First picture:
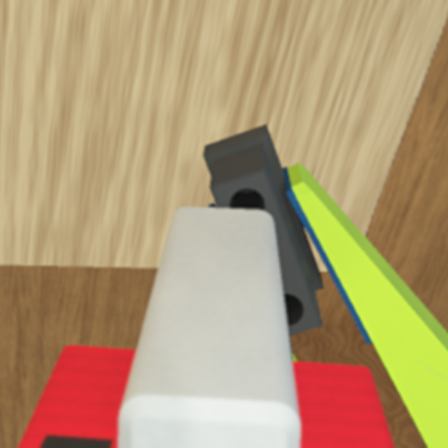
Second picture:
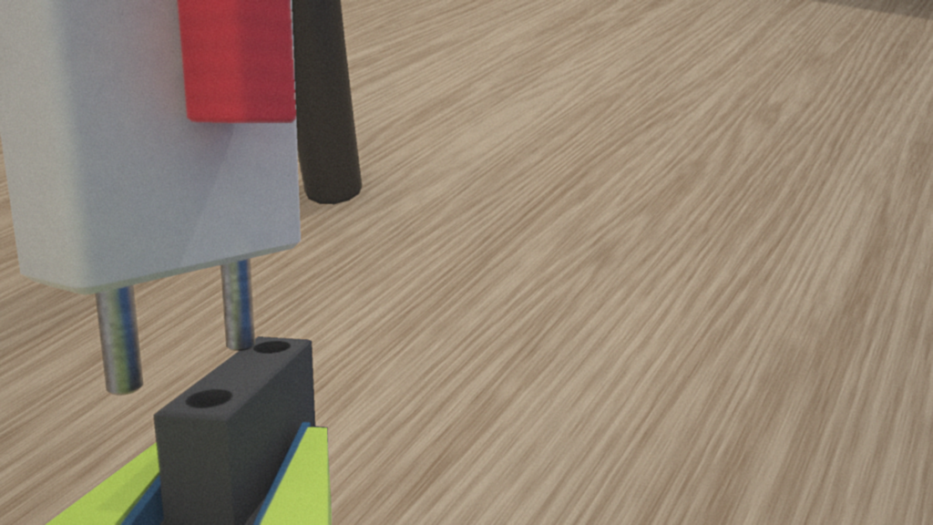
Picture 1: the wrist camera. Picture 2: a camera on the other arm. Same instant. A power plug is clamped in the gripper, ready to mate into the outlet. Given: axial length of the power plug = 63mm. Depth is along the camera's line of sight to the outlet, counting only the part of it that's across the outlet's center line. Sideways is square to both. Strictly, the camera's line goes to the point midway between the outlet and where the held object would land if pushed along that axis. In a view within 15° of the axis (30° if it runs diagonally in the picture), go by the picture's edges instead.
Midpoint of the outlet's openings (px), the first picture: [267, 258]
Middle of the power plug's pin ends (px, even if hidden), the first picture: [220, 277]
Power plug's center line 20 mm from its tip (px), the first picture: [217, 339]
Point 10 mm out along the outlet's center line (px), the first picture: [269, 284]
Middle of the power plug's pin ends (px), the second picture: [188, 366]
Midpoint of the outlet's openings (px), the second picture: [243, 370]
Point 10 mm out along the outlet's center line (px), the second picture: [239, 303]
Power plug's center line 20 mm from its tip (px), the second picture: [176, 230]
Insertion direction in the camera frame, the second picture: [-0.01, 0.97, 0.23]
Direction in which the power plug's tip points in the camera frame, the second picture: [-0.02, 0.97, 0.22]
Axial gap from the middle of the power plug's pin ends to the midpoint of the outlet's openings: 0 mm
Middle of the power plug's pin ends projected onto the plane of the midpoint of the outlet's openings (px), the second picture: [188, 368]
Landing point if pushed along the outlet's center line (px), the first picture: [220, 277]
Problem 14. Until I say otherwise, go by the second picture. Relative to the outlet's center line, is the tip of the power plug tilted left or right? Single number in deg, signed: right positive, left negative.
0
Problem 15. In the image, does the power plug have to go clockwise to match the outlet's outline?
No.
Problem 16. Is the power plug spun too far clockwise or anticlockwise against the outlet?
clockwise
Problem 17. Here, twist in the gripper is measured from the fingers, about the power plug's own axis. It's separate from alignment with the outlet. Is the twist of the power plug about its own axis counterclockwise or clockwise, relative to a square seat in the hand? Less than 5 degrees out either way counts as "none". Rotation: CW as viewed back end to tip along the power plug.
none
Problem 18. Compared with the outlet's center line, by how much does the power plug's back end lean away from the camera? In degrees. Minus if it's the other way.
0
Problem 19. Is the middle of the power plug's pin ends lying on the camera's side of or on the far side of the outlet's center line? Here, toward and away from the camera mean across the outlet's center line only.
Far side
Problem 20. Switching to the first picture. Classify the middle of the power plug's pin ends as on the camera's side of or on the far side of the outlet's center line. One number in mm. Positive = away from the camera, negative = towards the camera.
3
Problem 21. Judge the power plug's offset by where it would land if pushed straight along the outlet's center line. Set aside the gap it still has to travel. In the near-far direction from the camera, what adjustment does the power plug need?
Move it nearer the camera.
